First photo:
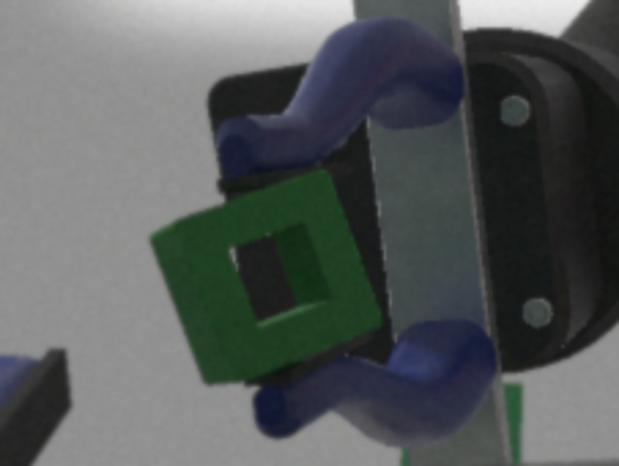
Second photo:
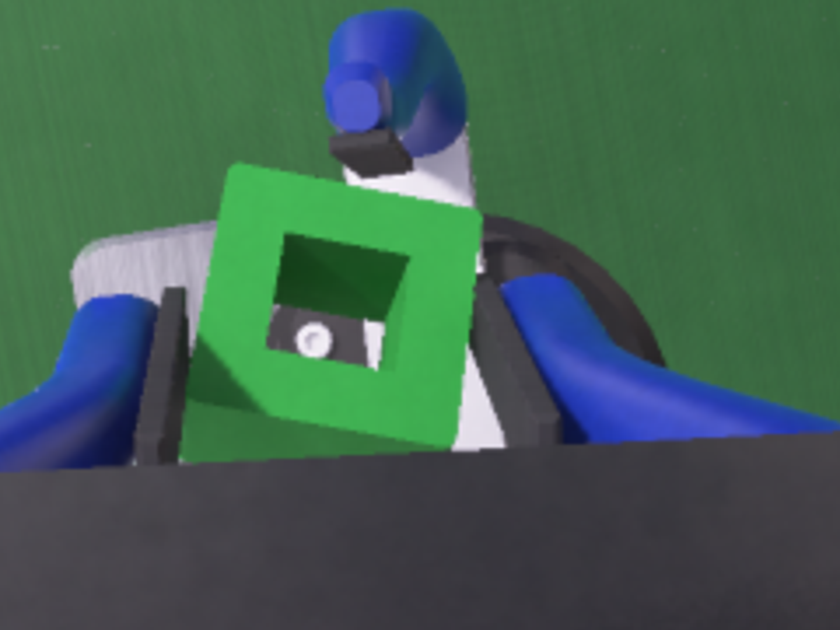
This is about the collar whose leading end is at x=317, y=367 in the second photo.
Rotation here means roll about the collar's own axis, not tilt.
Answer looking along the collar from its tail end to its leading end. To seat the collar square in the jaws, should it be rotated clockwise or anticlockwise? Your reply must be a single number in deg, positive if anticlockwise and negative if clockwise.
11
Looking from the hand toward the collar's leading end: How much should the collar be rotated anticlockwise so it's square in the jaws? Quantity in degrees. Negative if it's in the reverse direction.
11
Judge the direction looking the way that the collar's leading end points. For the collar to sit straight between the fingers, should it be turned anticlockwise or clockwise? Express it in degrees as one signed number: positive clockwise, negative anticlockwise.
-11
